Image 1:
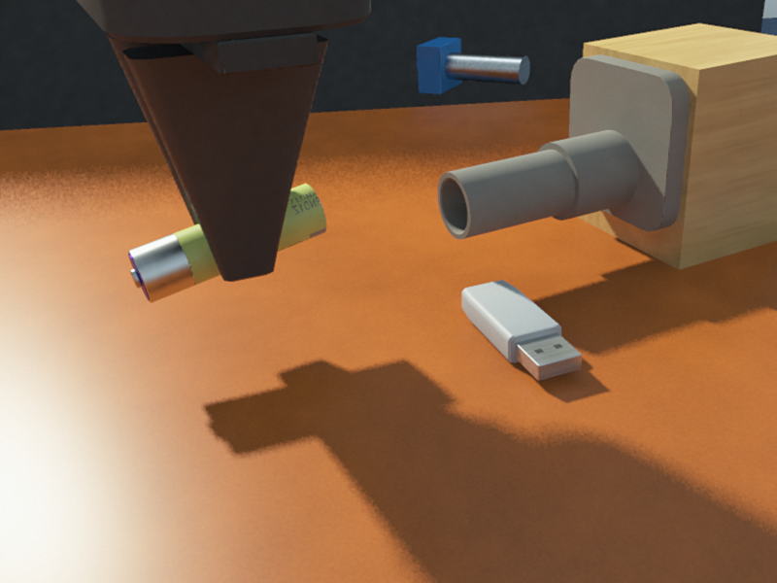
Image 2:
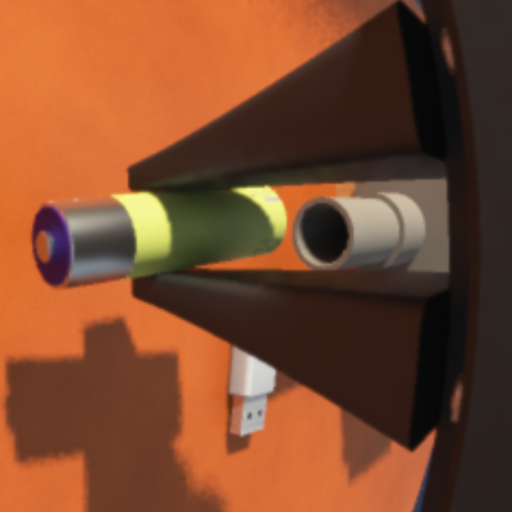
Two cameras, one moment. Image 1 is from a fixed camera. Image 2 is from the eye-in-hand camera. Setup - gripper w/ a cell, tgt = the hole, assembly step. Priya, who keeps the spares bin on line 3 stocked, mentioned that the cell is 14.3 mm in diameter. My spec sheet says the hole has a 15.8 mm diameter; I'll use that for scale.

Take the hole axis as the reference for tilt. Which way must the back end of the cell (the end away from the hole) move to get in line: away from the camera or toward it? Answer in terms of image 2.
Toward it

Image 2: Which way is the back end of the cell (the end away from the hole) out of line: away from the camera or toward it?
Away from the camera

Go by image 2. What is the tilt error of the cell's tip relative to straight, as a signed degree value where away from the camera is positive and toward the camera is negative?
-8°

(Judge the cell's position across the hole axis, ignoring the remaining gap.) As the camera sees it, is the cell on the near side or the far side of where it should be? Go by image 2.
the near side

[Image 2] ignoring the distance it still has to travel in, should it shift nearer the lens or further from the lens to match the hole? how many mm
further from the lens, 7.0 mm

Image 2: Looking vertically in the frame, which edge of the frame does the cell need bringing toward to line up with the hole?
The bottom edge

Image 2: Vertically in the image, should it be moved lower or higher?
Lower

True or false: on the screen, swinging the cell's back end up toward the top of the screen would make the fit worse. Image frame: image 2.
False

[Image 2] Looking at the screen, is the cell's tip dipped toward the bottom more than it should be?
No

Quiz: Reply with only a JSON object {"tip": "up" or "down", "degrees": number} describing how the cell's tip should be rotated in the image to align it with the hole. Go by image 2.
{"tip": "down", "degrees": 3}
